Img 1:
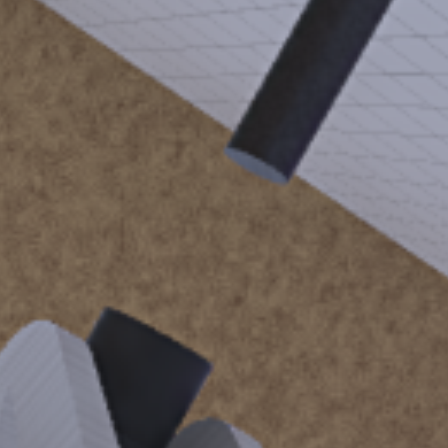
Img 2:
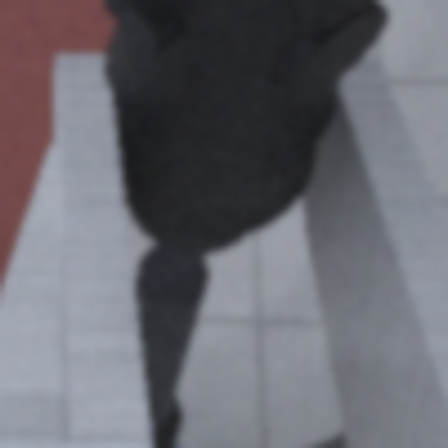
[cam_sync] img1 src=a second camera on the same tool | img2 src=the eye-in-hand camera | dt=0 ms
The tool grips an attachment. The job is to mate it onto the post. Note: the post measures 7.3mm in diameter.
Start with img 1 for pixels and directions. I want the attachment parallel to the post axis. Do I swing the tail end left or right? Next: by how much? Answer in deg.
0°

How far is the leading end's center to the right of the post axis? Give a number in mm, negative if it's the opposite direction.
0
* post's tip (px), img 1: [255, 166]
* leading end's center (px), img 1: [159, 335]
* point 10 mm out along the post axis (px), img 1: [206, 254]
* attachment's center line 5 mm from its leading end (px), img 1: [135, 378]
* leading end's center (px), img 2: [193, 192]
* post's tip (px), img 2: [173, 273]
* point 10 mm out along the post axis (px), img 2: [183, 233]
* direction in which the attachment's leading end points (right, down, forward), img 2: [0.00, 0.45, 0.90]
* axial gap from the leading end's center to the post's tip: 19 mm
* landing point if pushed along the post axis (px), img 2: [173, 273]
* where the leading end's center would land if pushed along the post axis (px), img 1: [255, 166]
